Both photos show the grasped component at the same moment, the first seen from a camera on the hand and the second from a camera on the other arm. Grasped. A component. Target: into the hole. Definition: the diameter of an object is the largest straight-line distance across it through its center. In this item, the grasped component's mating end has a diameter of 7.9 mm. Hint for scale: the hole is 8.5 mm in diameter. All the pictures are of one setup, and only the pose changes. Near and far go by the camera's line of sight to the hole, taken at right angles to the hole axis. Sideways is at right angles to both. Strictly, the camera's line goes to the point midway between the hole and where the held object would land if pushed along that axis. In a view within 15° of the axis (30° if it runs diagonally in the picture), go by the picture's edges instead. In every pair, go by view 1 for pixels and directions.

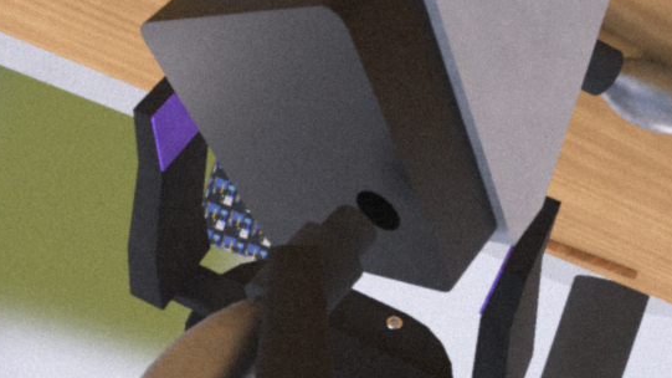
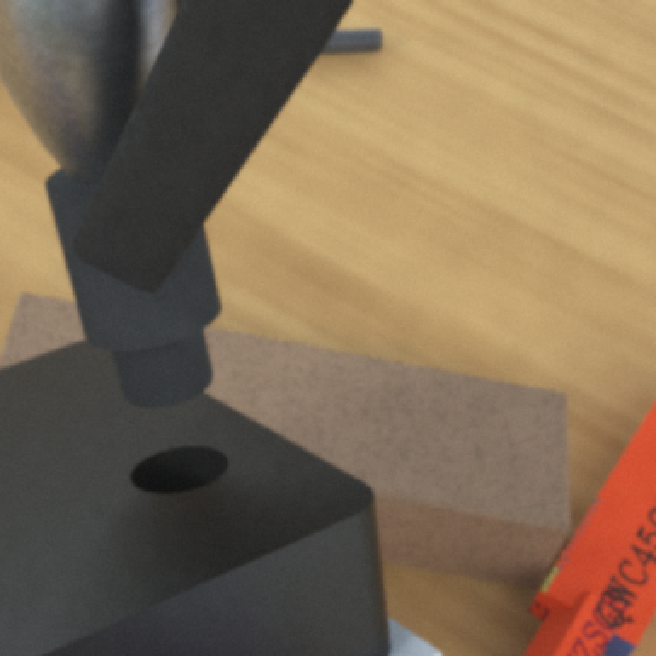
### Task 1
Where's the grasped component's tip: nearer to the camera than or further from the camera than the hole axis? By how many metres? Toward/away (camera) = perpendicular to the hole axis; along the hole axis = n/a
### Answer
Nearer, 0.004 m
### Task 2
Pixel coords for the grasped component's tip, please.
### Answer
(357, 223)

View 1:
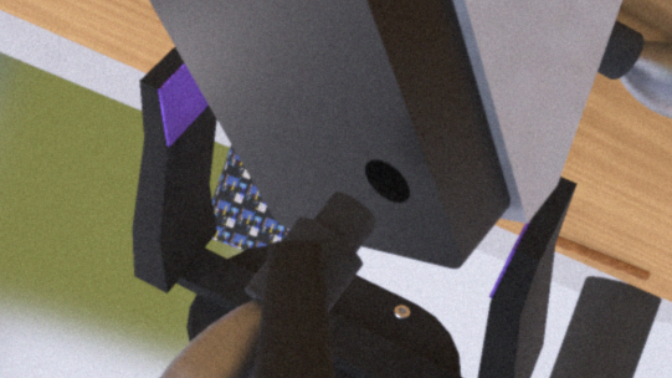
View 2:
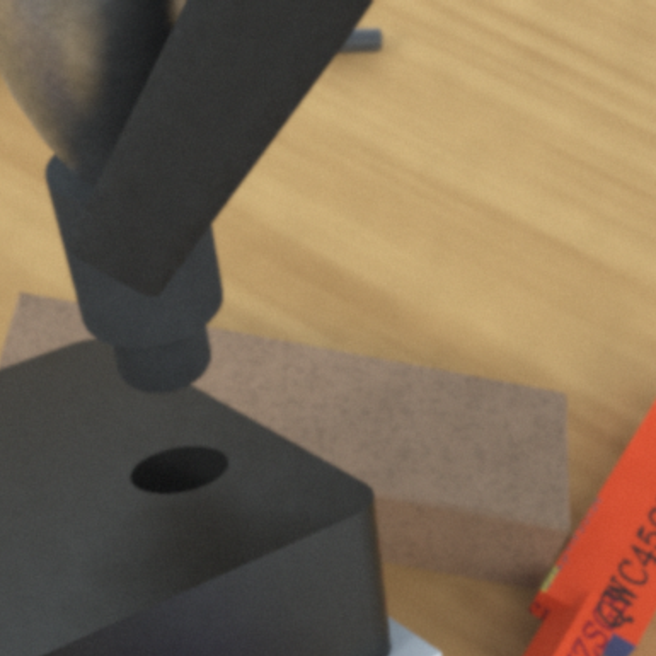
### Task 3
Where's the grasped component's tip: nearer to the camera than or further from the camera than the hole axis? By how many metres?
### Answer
Nearer, 0.003 m
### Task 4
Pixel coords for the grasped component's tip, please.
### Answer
(356, 208)

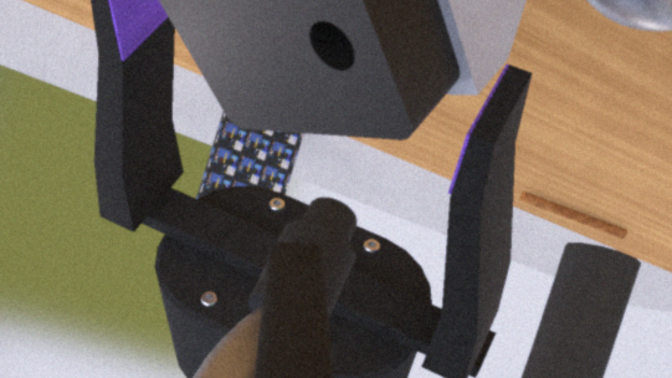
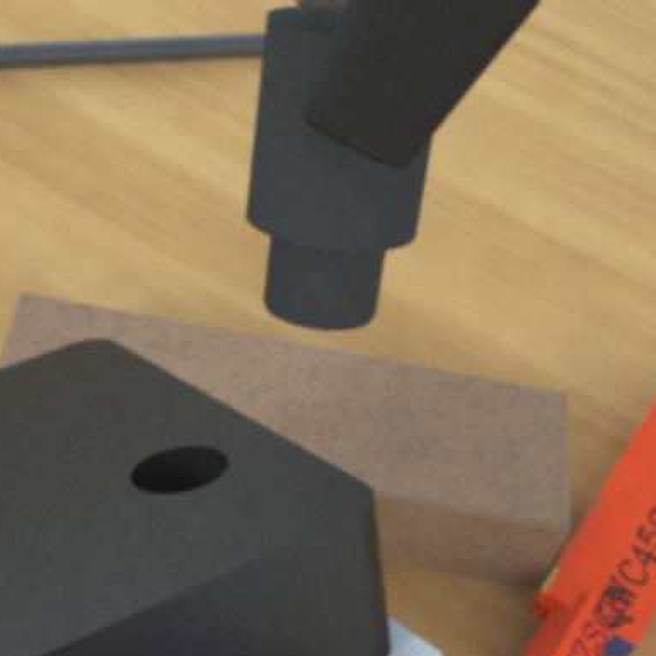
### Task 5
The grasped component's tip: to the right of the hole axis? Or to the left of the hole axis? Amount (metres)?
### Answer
Right, 0.017 m
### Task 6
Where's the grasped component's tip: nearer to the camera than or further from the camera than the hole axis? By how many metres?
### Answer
Further, 0.006 m
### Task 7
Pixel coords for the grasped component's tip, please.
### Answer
(333, 213)

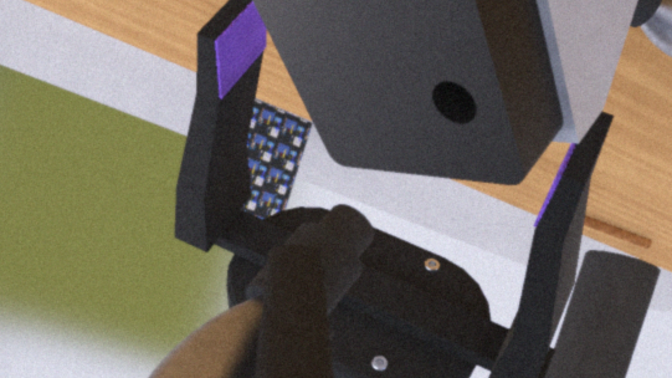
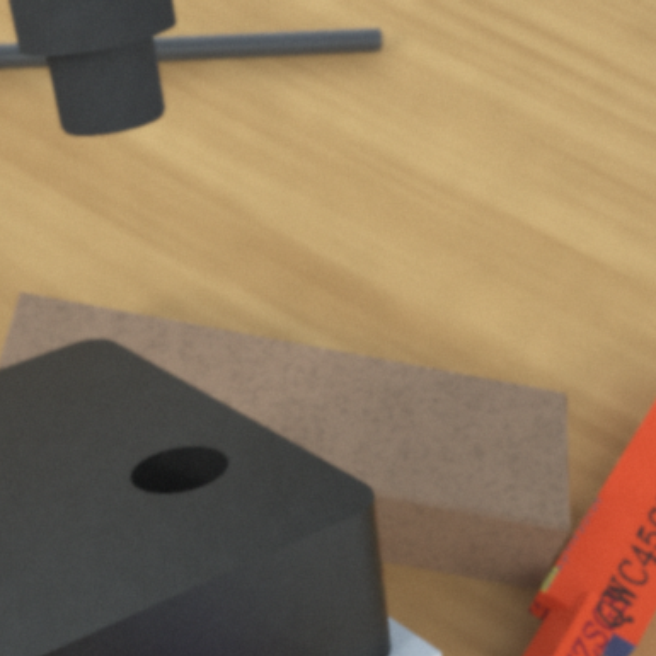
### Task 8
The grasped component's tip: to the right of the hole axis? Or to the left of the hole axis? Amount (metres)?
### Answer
0.000 m
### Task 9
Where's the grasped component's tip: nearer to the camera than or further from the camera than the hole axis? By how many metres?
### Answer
0.000 m
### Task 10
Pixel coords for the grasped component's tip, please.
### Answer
(353, 222)

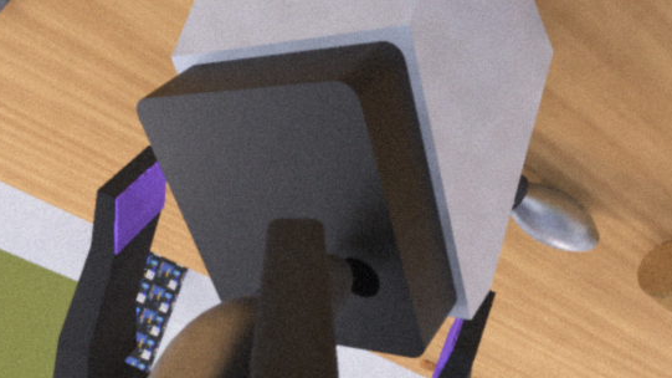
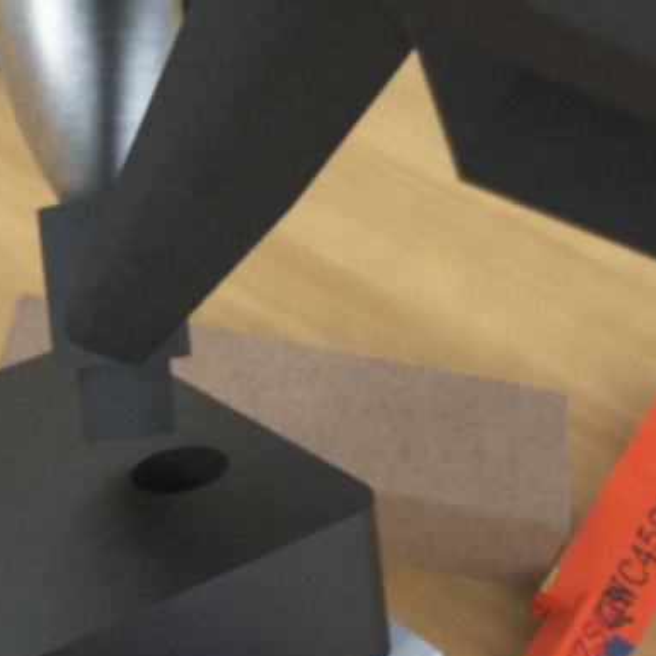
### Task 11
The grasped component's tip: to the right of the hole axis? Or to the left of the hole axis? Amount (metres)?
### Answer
Left, 0.004 m
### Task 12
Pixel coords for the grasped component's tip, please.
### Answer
(331, 275)

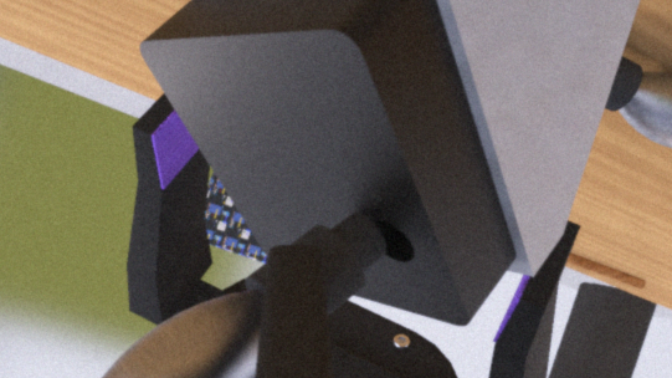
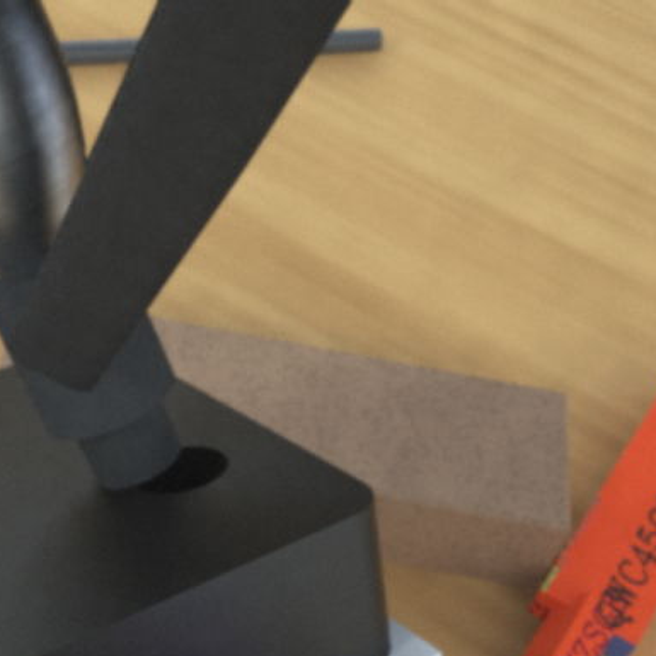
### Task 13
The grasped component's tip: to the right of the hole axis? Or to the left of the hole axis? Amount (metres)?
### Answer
Left, 0.003 m
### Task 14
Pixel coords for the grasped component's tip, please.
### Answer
(369, 233)
